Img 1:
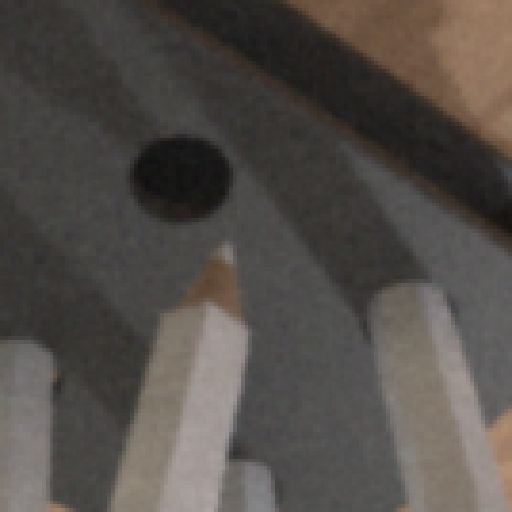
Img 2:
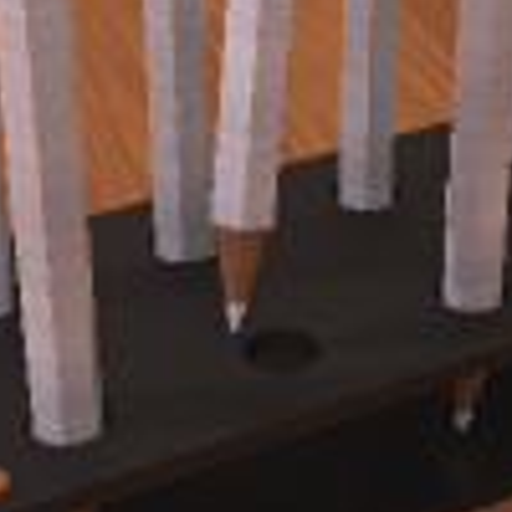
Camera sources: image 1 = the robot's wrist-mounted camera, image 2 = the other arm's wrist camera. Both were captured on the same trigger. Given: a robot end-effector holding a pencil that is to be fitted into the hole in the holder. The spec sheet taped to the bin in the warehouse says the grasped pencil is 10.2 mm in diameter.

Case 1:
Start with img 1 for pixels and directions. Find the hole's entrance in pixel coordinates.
(181, 179)
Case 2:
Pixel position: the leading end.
(225, 246)
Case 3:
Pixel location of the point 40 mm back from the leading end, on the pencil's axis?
(168, 487)
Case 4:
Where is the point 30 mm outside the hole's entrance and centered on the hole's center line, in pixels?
(195, 340)
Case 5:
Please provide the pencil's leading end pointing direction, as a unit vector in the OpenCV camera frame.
[0.19, -0.65, 0.74]
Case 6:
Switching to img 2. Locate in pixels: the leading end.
(234, 328)
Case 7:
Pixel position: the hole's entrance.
(281, 350)
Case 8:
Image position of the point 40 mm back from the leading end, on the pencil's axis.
(254, 71)
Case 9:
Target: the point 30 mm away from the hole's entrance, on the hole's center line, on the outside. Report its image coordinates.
(280, 180)
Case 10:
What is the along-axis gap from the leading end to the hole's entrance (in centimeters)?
0.5 cm
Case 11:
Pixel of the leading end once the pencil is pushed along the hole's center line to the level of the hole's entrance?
(235, 358)
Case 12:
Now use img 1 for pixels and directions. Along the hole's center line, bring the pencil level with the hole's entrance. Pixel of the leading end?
(222, 220)
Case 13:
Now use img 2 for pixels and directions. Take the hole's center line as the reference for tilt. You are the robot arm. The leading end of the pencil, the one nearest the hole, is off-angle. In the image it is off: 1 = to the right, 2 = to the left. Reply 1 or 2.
2
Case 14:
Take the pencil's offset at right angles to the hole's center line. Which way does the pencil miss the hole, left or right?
left
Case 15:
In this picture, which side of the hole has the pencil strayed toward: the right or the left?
It has strayed toward the left.
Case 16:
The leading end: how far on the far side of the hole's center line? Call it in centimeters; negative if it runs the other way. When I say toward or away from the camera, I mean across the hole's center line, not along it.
-0.2
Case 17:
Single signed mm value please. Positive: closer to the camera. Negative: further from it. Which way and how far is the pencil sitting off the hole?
2
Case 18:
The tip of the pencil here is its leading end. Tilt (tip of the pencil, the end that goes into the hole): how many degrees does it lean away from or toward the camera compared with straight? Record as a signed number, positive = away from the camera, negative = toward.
-10°
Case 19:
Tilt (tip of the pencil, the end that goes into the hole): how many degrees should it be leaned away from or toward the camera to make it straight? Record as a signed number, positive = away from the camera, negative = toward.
10°
